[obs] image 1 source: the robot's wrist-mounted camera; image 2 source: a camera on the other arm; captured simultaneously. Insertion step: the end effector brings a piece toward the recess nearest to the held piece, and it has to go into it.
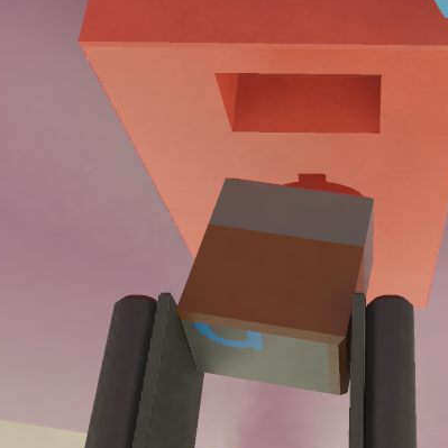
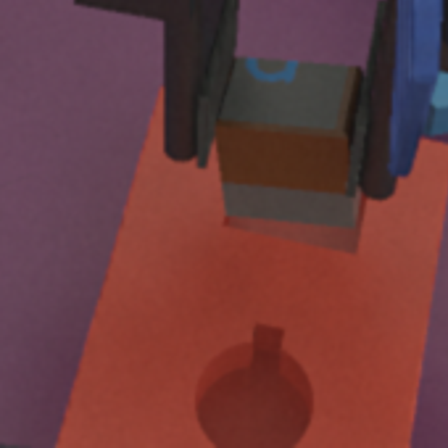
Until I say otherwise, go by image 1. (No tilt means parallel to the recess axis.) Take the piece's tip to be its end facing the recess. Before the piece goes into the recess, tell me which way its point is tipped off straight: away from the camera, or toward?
Away

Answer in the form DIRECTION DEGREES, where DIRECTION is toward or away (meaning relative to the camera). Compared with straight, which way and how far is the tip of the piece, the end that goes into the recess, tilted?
away 12

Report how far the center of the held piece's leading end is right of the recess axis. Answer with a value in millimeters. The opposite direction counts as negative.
1

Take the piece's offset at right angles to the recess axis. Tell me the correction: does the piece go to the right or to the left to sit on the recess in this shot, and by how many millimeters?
To the left, 1 millimeter

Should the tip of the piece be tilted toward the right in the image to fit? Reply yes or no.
no

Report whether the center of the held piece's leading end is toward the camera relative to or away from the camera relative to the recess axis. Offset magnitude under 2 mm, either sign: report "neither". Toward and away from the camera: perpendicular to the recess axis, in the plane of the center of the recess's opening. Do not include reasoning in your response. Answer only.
Away

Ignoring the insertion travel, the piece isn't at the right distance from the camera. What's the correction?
Bring it closer to the camera.
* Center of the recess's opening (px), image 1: (302, 105)
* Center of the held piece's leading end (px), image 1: (303, 216)
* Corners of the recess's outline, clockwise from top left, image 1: (214, 72), (381, 74), (379, 133), (232, 131)
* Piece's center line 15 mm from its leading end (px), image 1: (275, 315)
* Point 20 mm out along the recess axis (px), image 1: (293, 241)
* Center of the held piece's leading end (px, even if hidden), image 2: (298, 188)
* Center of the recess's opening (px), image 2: (299, 193)
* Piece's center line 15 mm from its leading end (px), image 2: (291, 120)
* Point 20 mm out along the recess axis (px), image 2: (304, 132)
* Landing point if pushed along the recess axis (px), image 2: (294, 230)
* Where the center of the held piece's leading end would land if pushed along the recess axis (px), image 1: (308, 126)

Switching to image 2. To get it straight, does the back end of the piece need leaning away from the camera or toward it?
Toward the camera

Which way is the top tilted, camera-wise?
Away from the camera.
